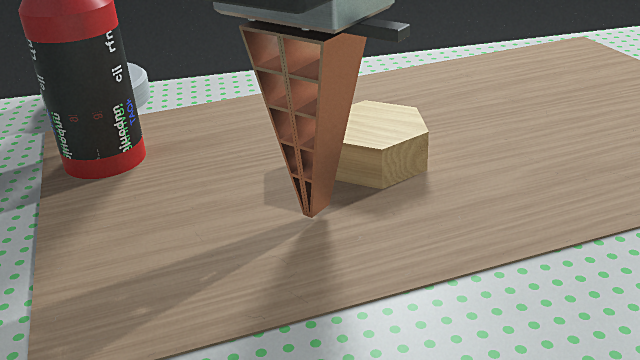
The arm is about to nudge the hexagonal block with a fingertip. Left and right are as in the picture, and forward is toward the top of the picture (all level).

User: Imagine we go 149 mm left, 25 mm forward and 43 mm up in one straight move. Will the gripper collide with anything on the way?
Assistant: No.
